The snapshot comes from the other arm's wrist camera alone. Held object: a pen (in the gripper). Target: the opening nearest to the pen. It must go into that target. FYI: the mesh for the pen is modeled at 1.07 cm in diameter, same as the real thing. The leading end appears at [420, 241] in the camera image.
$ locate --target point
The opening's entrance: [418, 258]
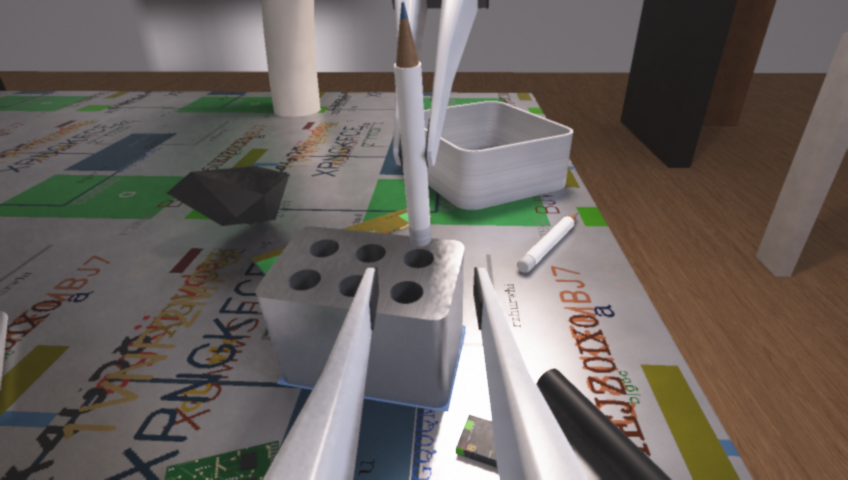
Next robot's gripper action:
It's lined up and straight, so push it straight in.

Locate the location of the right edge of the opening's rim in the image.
[434, 257]

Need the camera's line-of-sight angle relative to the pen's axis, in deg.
53

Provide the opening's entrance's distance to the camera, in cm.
25.2 cm

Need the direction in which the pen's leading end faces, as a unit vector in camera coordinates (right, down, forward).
[0.05, 0.79, 0.61]

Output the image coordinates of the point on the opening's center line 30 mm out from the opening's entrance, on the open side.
[416, 209]

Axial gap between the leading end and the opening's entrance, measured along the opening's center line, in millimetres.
10.6 mm
